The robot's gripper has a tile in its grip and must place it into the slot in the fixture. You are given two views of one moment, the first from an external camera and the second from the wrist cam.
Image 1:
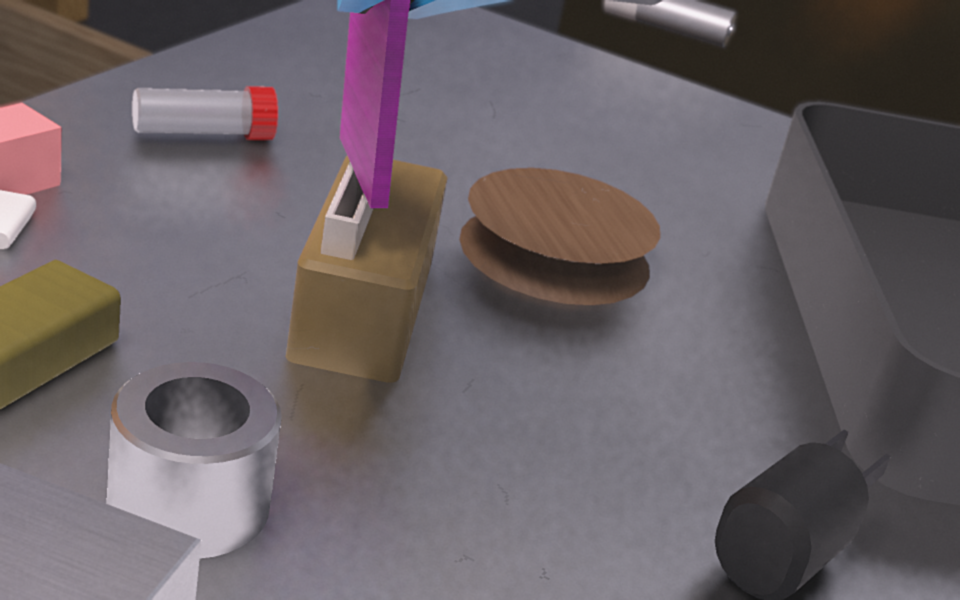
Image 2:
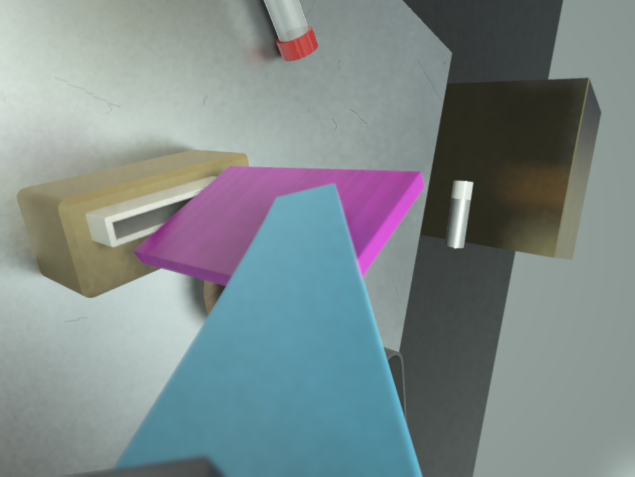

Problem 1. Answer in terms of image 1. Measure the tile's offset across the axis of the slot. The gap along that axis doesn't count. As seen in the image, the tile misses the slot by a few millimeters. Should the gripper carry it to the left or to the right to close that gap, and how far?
To the left, 0.8 mm

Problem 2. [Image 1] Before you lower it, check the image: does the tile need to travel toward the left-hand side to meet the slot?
Yes

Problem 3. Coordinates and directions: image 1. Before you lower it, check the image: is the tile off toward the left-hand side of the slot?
No

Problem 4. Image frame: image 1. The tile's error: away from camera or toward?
Away from the camera.

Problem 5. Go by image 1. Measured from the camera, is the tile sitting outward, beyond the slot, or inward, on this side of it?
Outward

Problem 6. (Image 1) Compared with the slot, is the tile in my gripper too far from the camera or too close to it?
It's too far from the camera.

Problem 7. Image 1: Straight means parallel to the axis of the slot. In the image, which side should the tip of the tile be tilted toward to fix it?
Left

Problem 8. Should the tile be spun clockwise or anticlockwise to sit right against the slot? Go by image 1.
clockwise

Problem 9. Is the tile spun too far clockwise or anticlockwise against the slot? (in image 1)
anticlockwise
